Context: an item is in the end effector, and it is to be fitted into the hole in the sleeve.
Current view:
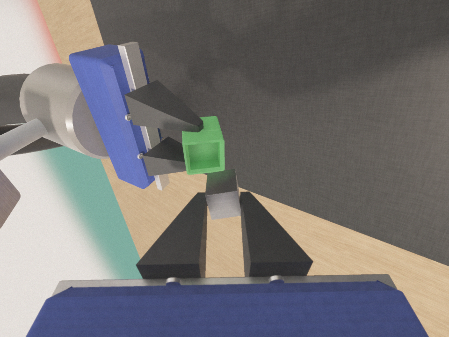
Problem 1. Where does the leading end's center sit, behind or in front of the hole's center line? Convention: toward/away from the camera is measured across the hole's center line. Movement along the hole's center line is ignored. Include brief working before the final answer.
Leading end at x=223, y=182, hole at x=204, y=157
Gap along the axis ≈ 22.1 mm
Pushed straight in, it lands at x=218, y=160
Its miss has a component of 5.1 px away from the viewer
Scale that way ≈ 1.18 px/mm
Offset = 5.1 / 1.18 = 4.3 mm
=> Behind

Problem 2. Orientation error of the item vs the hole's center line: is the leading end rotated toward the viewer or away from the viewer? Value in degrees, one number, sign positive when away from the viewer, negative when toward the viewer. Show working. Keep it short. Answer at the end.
If it were straight, the item would be seen about 44° from end-on
It's seen about 34° from end-on
Its tail end leans 44 - 34 = 10° toward the viewer, so its leading end points away from the viewer
=> 10

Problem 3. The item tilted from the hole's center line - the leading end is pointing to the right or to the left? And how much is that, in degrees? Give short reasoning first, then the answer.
Leading end at x=223, y=182
20 mm back along its center line: x=224, y=203
If it were straight, that would be at x=229, y=207
The difference has a component of 4.8 px to the left
At about 1.87 px/mm, that's 4.8 / 1.87 = 2.6 mm
Its tail end leans asin(2.6 / 20) = 7° that way, so its leading end points to the right
=> 7 degrees right

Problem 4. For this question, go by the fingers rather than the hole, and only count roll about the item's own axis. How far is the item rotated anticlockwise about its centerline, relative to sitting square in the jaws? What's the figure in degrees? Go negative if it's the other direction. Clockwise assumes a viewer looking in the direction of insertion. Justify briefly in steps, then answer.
Across its leading end, its midline runs from x=210, y=184 to x=237, y=180
Square in the fingers, that would run from x=210, y=182 to x=237, y=182
So it's rolled about 10° anticlockwise
=> 10

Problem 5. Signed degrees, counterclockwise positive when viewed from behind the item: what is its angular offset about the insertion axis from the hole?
+9

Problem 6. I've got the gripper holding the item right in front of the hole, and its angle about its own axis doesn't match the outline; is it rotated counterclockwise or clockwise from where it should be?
It's rotated 9° counterclockwise from where it should be.

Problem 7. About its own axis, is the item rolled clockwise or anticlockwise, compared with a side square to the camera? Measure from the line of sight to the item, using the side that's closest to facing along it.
Anticlockwise
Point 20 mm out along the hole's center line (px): x=208, y=177
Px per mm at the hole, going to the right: 1.5
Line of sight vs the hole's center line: 37 degrees
